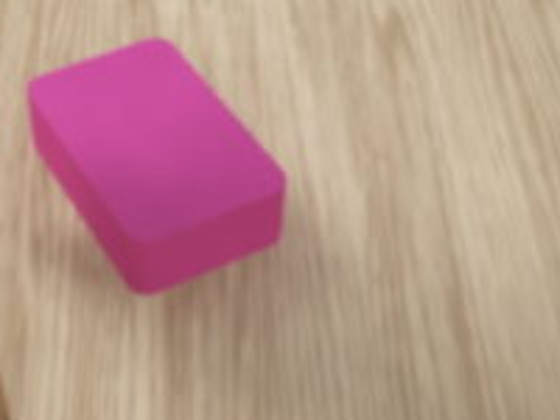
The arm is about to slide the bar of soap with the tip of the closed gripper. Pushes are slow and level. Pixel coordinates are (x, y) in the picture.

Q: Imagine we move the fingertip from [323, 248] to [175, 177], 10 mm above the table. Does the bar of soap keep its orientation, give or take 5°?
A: Yes.
